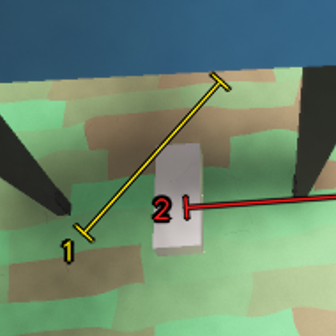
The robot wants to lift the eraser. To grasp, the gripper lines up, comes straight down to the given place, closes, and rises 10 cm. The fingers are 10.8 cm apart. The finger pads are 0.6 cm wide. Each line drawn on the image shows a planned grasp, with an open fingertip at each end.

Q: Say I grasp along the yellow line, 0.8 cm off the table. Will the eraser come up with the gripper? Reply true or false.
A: false
